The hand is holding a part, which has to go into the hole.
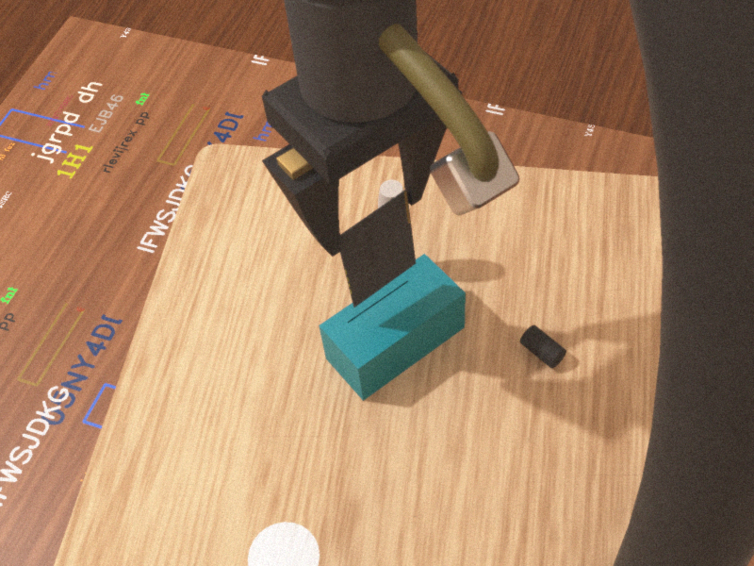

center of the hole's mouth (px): (378, 301)
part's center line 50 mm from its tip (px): (377, 245)
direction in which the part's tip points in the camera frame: [0.11, 0.51, 0.86]
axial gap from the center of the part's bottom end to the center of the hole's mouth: 22.9 mm
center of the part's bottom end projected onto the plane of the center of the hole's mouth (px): (386, 303)
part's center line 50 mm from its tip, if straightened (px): (380, 241)
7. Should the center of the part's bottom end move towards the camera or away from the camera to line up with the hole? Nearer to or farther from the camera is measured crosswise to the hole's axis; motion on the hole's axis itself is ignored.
away
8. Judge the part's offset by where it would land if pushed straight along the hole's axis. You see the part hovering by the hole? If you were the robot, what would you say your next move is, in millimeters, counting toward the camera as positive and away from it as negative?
-2.5 mm
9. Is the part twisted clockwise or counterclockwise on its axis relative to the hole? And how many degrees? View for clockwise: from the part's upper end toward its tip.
clockwise, 1°
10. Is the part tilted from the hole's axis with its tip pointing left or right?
right
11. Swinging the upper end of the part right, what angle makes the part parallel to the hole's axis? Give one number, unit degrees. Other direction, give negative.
+2
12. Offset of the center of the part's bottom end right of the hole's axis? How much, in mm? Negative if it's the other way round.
+6.0
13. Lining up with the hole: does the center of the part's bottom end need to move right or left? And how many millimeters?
left, 6.0 mm
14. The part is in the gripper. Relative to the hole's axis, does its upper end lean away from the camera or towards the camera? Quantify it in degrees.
towards, 3°
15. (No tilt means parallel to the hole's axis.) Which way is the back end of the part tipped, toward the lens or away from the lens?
Toward the lens
